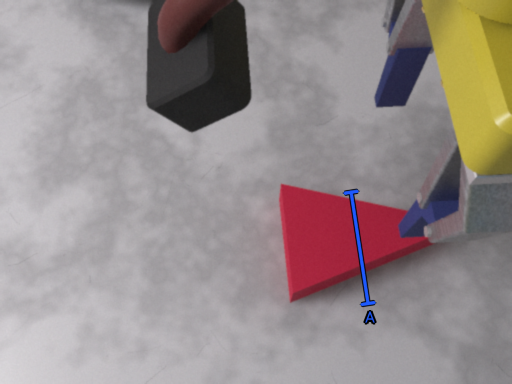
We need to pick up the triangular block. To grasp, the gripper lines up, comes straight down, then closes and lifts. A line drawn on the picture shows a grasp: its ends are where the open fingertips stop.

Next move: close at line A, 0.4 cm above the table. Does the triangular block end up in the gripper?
Yes.

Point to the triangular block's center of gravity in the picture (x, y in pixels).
(343, 238)
